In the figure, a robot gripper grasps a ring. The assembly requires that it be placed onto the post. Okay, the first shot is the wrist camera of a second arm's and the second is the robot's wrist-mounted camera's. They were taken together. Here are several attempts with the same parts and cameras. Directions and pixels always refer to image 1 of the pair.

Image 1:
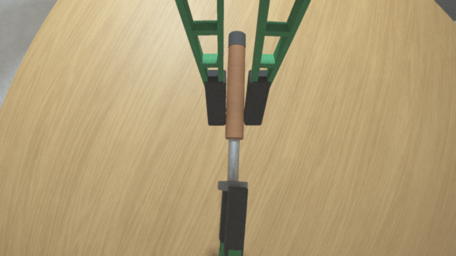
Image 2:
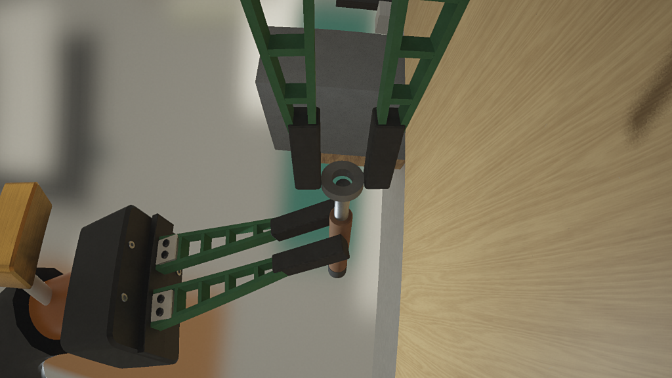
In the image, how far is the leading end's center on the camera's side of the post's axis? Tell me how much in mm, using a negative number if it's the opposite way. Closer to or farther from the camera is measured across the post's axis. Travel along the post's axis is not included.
+0.5
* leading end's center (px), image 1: [232, 181]

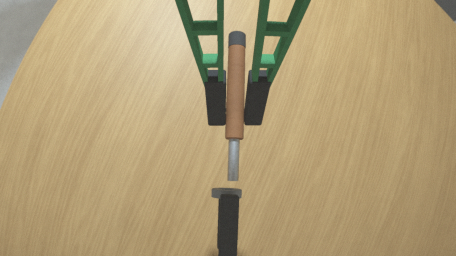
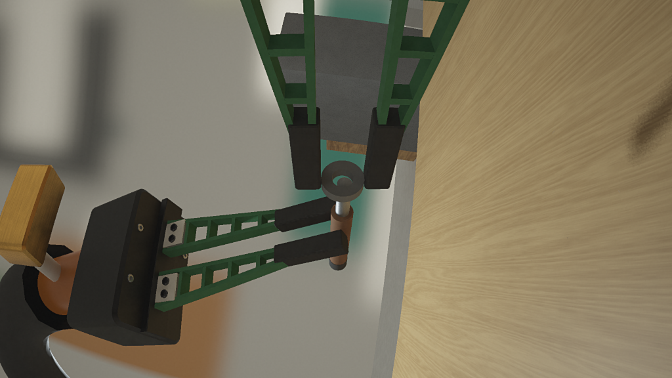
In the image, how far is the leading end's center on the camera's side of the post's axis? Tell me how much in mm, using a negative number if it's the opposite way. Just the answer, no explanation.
+1.5
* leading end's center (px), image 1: [226, 189]

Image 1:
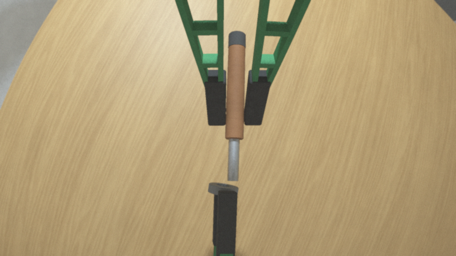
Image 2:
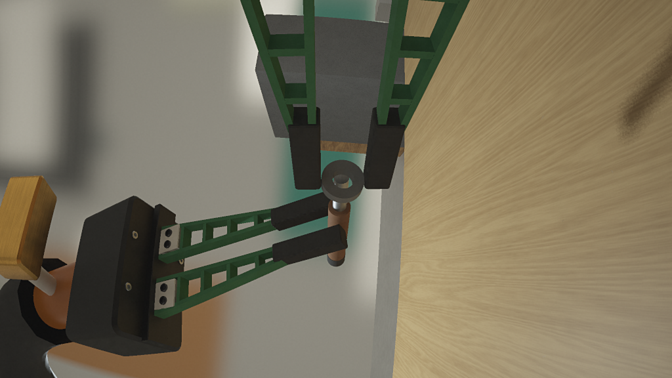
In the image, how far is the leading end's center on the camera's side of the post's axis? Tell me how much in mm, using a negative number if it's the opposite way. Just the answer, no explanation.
+0.8
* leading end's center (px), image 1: [223, 185]

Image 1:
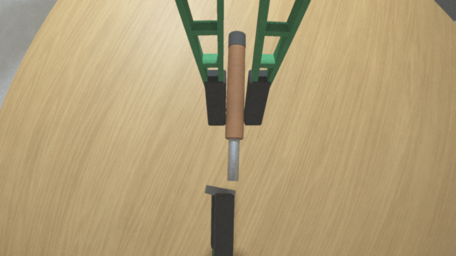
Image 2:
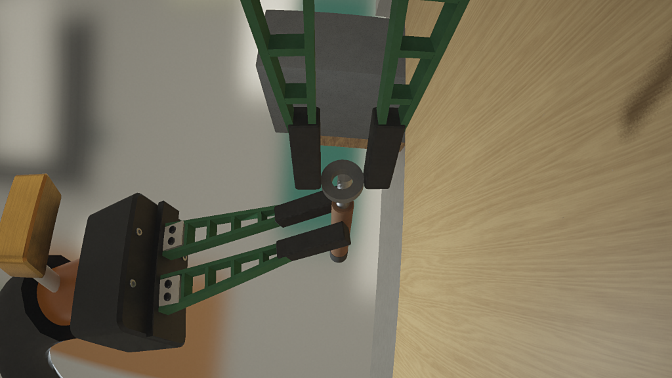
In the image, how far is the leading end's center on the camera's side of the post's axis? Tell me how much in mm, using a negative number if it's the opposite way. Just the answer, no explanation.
+2.3
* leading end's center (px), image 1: [221, 187]

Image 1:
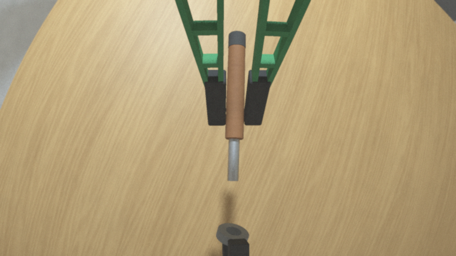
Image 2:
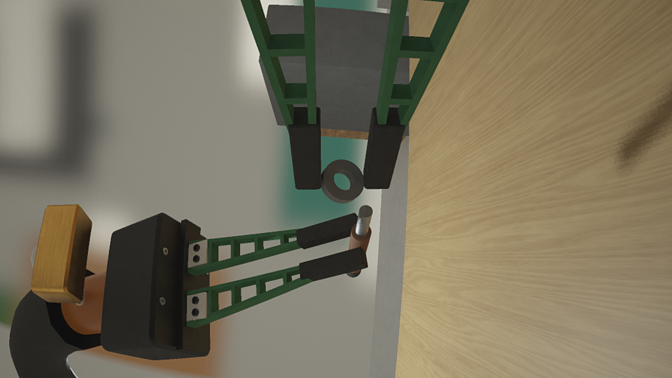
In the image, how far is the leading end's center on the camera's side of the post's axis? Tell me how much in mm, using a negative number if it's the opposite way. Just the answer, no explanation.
+12.8
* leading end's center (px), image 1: [233, 231]

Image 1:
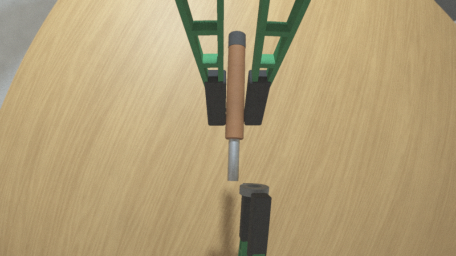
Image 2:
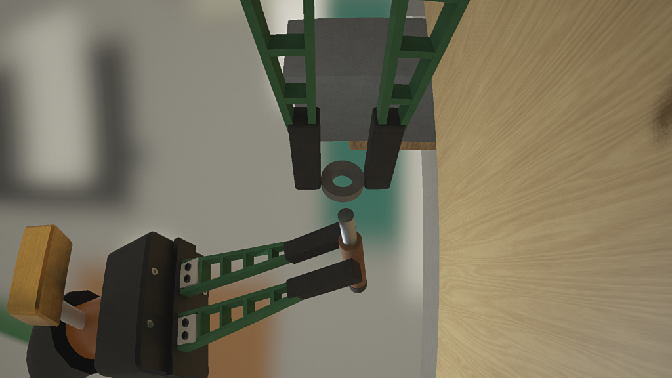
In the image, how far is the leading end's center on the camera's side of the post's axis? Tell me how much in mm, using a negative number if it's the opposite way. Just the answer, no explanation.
-1.6
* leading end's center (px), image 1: [254, 186]
